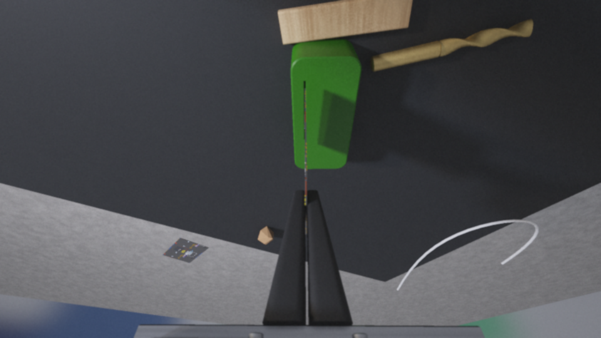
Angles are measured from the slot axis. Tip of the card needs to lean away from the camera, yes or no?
Yes

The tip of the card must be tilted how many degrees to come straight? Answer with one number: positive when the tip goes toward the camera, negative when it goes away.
-2°

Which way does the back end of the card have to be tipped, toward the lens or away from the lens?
Toward the lens
